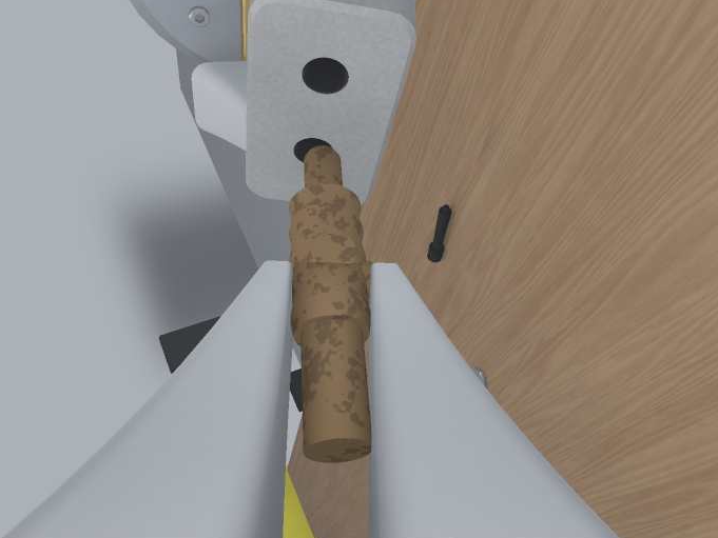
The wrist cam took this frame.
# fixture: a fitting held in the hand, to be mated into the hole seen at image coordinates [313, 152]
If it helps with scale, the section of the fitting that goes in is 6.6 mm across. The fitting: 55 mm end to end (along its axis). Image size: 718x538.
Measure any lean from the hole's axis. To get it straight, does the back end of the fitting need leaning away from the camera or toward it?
Away from the camera

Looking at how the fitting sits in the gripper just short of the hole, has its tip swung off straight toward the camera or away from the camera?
Its tip has swung 5.4° away from the camera.

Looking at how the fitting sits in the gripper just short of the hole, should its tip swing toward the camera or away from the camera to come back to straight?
Its tip should swing 5.4° toward the camera.

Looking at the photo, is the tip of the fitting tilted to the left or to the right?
To the left.

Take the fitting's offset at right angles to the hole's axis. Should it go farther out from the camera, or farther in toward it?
Farther out from the camera, 7.2 mm.

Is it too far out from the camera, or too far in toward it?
Too far in toward the camera, 7.2 mm.

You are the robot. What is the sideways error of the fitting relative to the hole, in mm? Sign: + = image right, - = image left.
+1.6 mm
